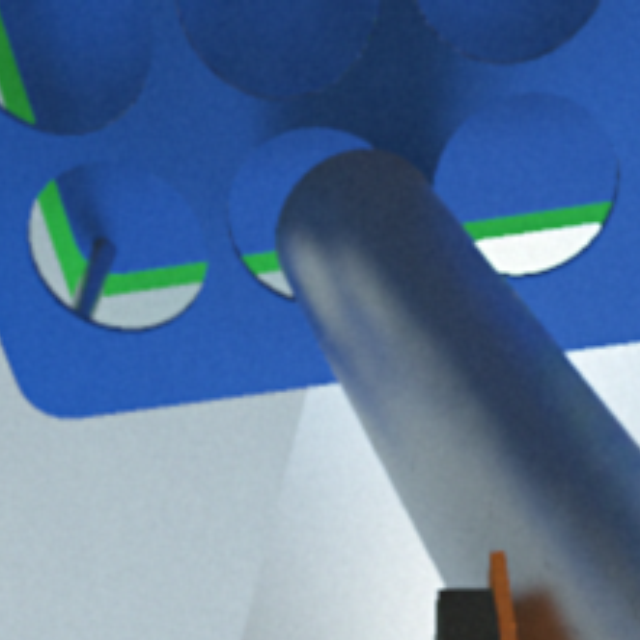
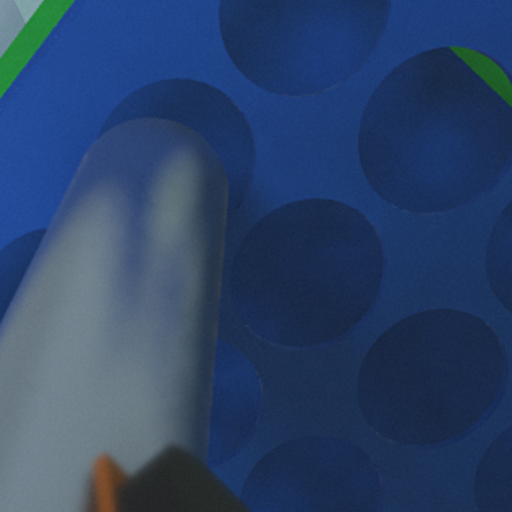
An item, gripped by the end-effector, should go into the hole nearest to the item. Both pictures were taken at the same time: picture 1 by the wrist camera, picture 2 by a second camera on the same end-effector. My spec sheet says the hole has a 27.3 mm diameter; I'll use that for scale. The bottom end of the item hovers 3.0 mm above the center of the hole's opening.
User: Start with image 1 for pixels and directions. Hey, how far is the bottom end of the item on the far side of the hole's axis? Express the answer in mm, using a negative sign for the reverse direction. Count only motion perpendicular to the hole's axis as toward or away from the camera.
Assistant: -0.4
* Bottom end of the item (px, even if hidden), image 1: [353, 229]
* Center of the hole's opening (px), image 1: [317, 221]
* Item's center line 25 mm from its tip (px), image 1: [403, 306]
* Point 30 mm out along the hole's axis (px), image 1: [311, 316]
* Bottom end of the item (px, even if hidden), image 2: [151, 189]
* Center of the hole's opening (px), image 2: [174, 163]
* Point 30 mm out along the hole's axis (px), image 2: [205, 195]
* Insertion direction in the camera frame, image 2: [0.00, -0.34, 0.94]
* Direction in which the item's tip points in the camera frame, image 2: [0.20, -0.50, 0.84]
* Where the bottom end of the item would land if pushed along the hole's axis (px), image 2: [149, 185]
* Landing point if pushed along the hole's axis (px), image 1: [353, 221]
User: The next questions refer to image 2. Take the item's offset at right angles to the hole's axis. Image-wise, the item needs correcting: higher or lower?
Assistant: Higher
